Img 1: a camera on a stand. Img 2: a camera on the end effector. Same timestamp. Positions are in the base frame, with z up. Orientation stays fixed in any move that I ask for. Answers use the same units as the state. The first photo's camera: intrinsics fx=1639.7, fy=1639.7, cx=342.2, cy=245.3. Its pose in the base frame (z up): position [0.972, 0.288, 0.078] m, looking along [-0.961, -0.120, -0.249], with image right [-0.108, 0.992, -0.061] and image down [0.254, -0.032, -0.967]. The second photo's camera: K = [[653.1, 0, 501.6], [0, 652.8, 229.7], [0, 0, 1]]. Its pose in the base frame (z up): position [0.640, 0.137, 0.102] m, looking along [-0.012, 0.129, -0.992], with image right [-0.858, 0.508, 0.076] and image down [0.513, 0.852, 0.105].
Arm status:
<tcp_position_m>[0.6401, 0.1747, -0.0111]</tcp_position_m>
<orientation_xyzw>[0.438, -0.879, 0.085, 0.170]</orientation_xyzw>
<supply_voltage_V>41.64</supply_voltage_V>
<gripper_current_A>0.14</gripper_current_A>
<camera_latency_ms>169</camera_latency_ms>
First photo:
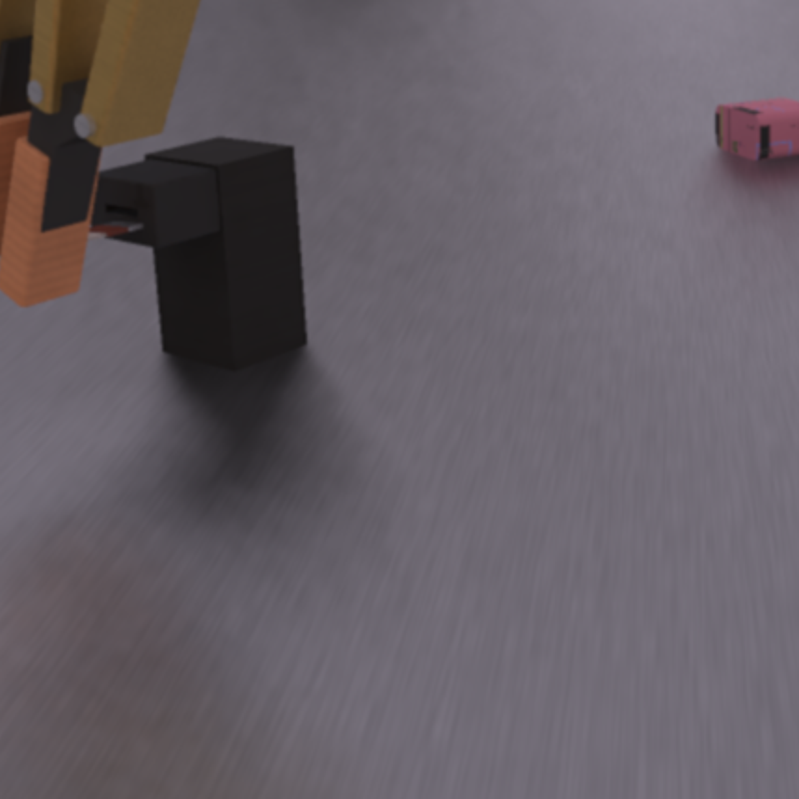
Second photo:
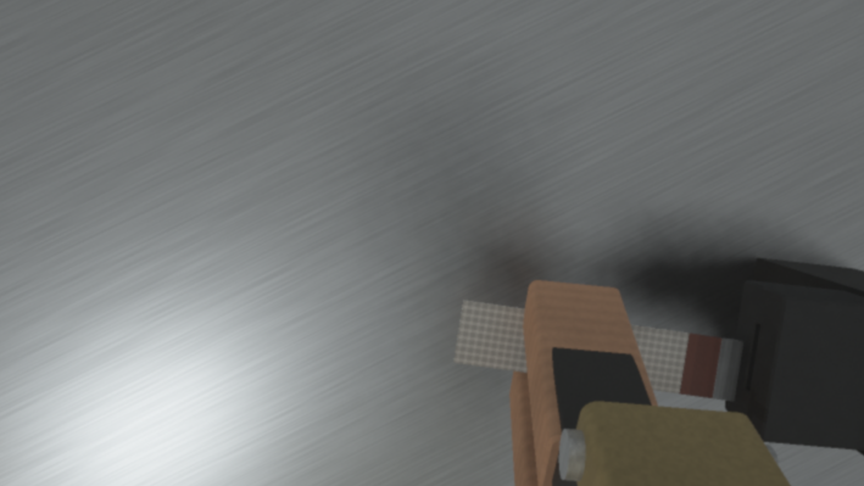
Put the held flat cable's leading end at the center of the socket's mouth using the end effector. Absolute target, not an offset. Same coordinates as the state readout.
[0.6373, 0.1725, -0.0085]
